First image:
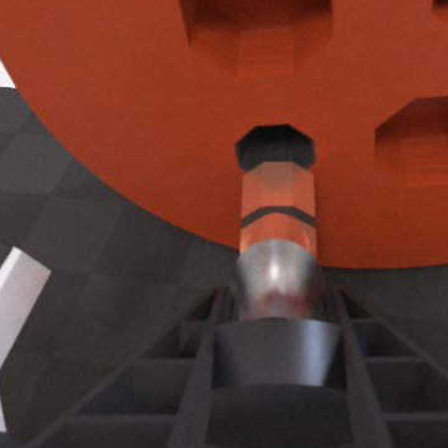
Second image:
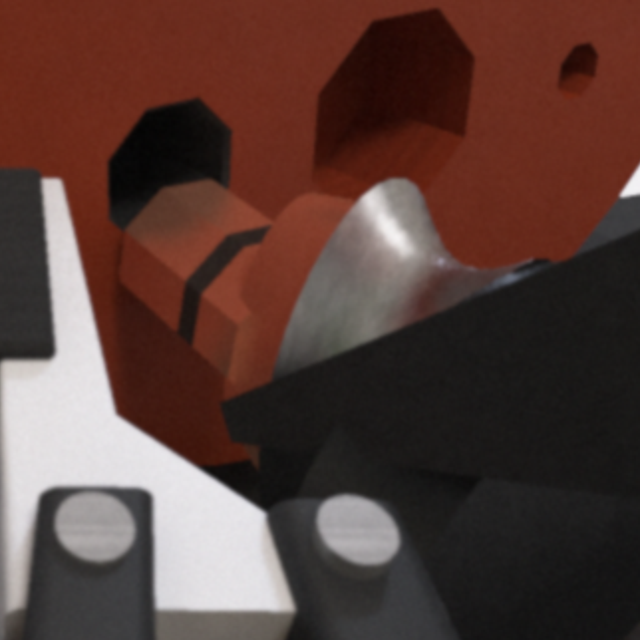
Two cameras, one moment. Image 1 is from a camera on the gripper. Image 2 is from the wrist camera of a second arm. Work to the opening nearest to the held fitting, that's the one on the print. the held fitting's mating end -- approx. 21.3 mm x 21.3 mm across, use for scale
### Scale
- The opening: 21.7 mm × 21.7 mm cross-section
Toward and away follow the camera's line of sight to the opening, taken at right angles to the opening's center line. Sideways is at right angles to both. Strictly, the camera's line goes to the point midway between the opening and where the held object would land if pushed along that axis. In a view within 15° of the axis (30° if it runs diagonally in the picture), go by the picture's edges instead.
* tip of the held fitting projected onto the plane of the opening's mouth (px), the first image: (278, 178)
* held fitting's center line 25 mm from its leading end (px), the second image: (280, 324)
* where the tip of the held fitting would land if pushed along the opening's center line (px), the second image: (170, 237)
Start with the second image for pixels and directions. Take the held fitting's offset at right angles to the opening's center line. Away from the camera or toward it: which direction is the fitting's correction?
Toward the camera.
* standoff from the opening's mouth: 1.4 mm
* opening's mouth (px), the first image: (275, 153)
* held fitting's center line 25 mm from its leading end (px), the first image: (278, 252)
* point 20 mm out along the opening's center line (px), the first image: (274, 204)
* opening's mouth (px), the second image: (171, 174)
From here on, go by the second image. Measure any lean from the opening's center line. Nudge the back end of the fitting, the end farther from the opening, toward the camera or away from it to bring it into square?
Toward the camera
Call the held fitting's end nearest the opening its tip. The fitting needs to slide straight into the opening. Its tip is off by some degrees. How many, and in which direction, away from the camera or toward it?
3.5 degrees, toward the camera.
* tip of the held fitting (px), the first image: (278, 181)
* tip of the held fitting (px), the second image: (175, 240)
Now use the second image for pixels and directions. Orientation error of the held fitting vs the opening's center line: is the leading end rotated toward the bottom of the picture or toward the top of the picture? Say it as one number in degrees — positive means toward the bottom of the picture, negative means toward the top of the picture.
-5.6
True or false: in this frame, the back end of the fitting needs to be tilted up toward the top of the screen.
True
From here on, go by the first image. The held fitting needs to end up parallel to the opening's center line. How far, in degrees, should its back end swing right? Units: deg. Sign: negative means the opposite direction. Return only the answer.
-0.1
